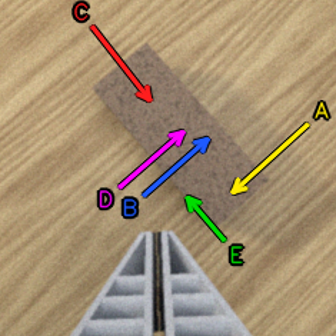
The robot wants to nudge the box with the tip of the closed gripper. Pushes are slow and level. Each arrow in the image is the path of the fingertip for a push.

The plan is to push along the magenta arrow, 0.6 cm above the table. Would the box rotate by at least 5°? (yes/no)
no
